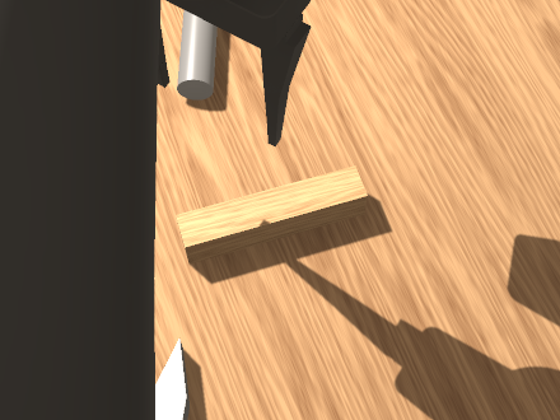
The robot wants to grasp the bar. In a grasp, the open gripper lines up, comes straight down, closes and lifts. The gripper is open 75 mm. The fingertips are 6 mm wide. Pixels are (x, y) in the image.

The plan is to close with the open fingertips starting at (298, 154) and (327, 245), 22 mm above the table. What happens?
It's held firmly, and lifts cleanly.
